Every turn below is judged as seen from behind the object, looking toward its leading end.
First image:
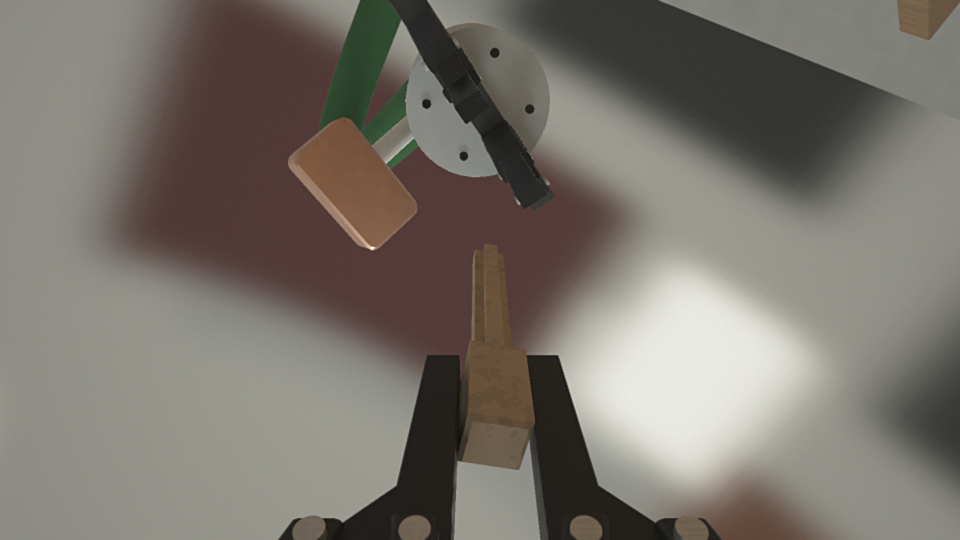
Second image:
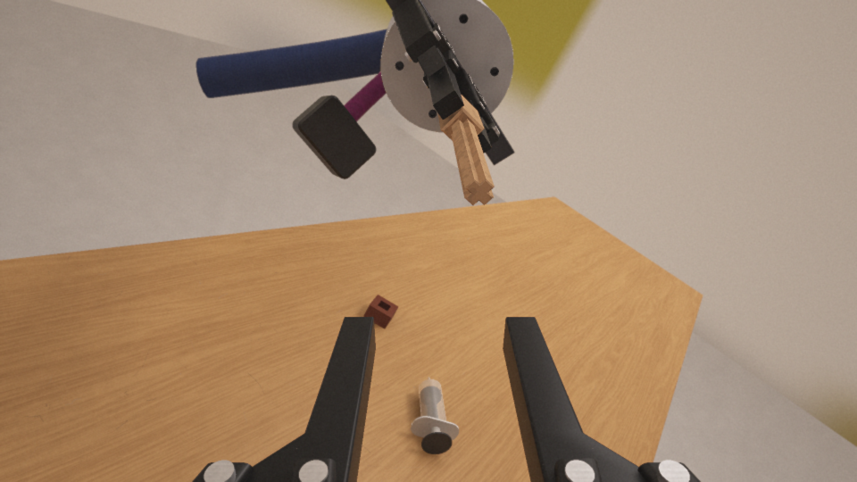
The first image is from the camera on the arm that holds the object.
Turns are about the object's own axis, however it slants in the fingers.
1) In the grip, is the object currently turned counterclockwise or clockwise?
Clockwise
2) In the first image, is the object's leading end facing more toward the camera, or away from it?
Away
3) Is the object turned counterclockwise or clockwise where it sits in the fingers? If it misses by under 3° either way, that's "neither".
Clockwise
